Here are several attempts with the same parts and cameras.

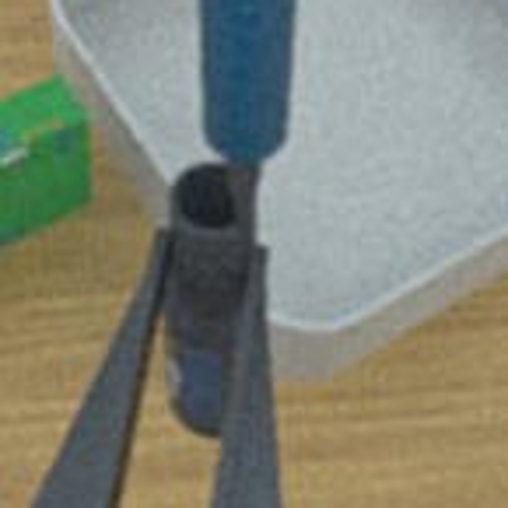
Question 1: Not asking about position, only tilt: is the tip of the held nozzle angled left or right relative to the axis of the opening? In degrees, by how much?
0°

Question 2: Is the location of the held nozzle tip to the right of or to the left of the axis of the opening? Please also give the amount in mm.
Right, 5.3 mm

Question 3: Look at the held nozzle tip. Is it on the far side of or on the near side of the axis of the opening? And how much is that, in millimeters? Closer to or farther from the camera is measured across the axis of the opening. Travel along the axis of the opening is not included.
Near side, 6.5 mm

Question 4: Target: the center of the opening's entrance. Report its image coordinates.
[212, 196]

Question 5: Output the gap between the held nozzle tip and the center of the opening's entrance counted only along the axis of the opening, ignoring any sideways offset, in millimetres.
0.1 mm

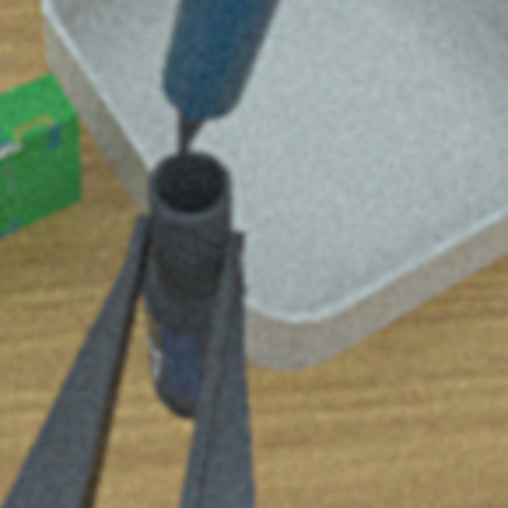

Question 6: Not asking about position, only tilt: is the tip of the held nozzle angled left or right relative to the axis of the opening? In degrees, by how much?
Left, 8°

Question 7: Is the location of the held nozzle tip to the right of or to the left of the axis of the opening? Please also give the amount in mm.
Left, 1.4 mm

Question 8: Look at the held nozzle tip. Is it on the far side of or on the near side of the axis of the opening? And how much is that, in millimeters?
Far side, 1.0 mm

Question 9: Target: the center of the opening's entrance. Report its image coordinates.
[190, 183]

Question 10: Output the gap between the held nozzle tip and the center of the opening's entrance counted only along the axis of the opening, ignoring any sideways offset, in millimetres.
8.4 mm

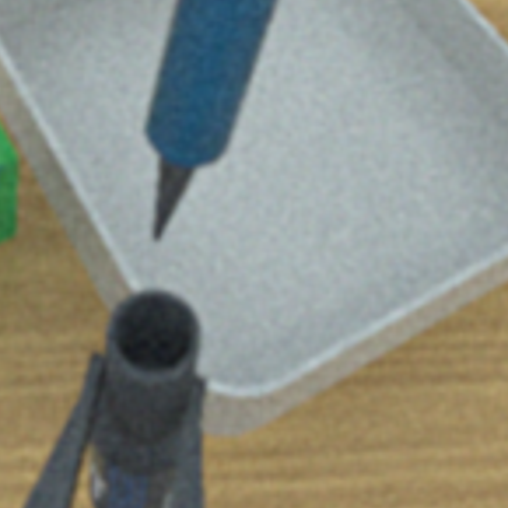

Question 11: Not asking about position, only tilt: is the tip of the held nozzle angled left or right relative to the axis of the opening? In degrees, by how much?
Left, 7°

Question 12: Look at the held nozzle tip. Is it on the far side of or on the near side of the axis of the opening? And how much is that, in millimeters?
Far side, 13.7 mm

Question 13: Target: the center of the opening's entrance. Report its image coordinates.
[153, 333]

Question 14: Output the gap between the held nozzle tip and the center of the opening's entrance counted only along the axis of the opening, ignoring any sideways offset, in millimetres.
6.5 mm

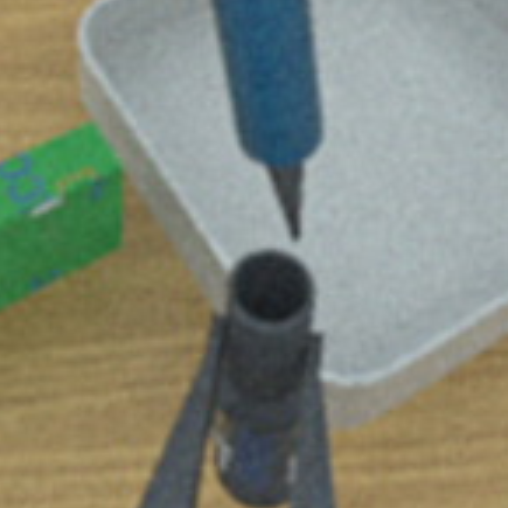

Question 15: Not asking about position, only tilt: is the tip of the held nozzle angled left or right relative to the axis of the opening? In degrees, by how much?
Right, 7°

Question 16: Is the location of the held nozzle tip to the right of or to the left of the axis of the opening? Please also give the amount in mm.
Right, 3.6 mm

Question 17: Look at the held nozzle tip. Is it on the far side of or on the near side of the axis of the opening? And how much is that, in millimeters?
Far side, 3.2 mm

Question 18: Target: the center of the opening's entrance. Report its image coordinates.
[270, 288]

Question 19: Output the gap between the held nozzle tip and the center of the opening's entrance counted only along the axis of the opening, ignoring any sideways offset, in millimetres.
12.1 mm

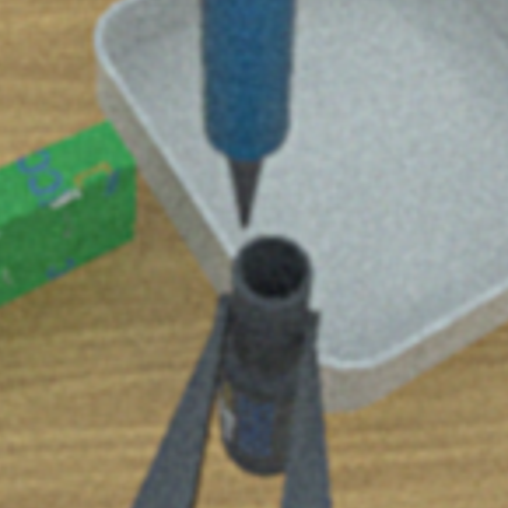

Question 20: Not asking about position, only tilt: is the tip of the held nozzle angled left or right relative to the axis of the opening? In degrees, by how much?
0°

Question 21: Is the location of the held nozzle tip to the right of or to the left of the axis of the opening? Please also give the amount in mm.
Left, 5.3 mm

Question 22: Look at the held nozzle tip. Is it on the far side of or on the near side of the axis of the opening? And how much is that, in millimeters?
Near side, 8.1 mm

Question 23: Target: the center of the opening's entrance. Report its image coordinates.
[272, 268]

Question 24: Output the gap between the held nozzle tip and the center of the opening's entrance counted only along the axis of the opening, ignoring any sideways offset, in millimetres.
28.2 mm

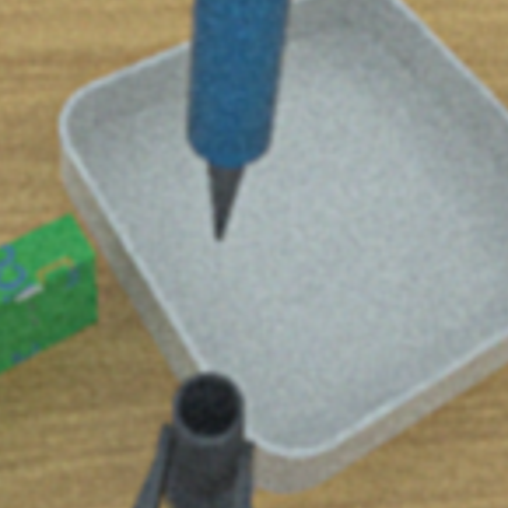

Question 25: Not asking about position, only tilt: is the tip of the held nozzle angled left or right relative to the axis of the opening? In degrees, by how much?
Left, 3°

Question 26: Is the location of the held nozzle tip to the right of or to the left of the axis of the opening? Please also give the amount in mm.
Right, 2.0 mm

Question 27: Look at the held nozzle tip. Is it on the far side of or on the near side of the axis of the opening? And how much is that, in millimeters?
Near side, 0.2 mm

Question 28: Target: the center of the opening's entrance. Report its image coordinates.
[208, 406]

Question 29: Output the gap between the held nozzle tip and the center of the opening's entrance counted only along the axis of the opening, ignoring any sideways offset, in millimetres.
66.7 mm

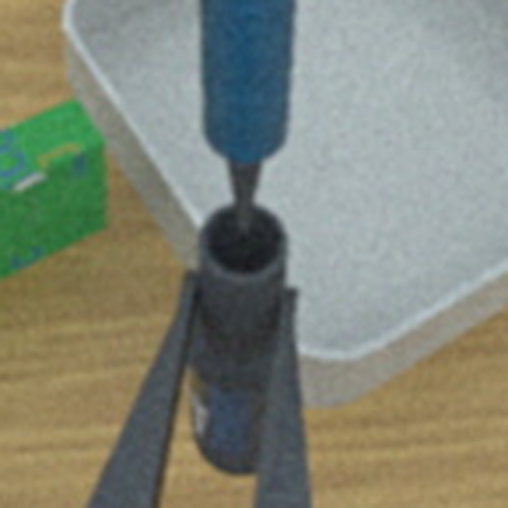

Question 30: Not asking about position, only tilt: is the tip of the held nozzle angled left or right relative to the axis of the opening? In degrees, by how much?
0°

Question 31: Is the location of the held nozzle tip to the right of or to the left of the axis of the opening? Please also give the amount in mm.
0.0 mm

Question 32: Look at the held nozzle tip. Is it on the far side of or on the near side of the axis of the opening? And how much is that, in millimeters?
0.0 mm

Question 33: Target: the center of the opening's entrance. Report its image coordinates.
[243, 240]

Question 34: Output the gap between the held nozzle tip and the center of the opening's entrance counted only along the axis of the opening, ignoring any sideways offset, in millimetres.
3.5 mm

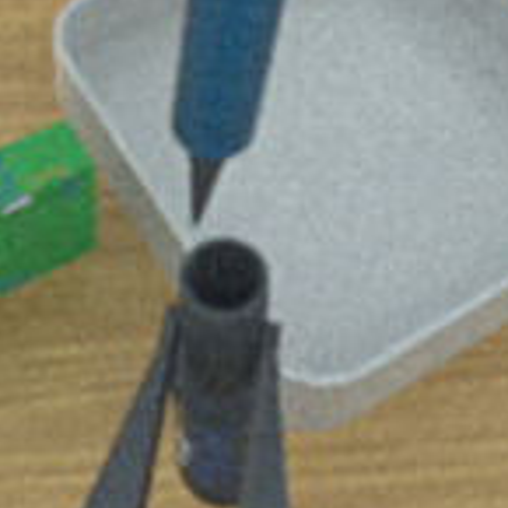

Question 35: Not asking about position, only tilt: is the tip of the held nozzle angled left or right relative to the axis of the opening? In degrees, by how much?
Left, 7°

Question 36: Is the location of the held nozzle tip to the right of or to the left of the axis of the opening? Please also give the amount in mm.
Left, 4.8 mm

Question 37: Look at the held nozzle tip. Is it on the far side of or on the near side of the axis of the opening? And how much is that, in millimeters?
Far side, 5.9 mm

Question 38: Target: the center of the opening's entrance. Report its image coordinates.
[224, 276]

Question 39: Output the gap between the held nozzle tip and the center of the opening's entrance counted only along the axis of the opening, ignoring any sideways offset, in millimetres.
7.3 mm
